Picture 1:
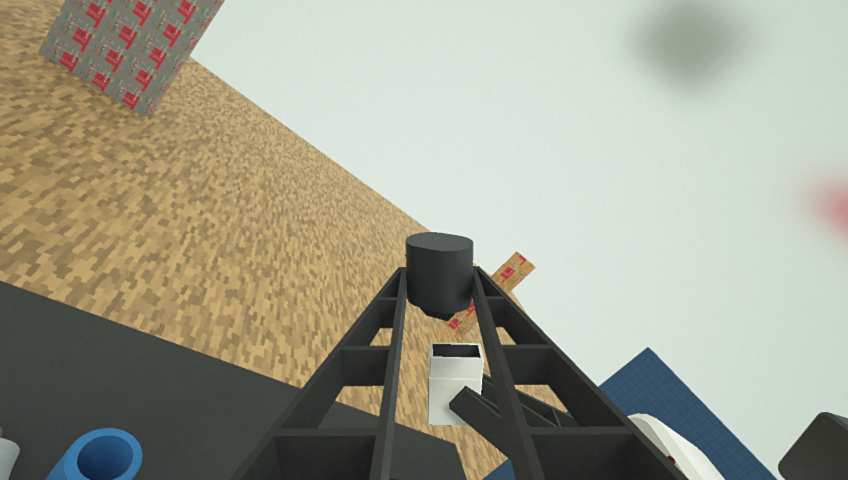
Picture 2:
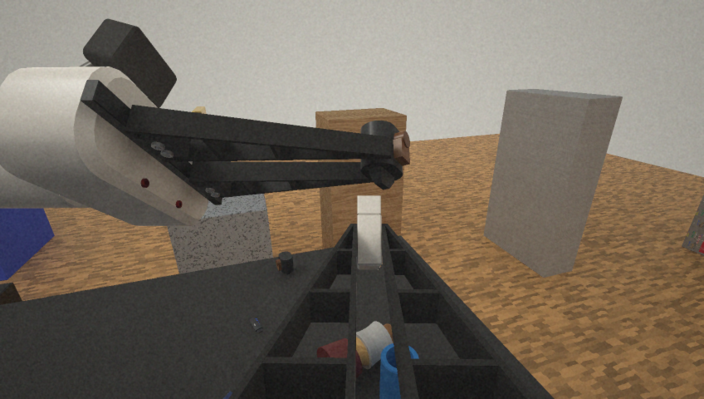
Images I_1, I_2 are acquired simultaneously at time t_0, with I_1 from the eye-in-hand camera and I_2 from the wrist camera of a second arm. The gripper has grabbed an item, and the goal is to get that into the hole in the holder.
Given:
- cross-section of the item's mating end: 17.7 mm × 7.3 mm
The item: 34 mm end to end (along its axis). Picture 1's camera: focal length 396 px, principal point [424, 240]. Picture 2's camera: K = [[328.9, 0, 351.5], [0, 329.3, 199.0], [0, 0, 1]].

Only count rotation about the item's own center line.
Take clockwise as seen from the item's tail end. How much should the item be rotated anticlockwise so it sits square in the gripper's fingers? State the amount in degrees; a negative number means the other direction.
29
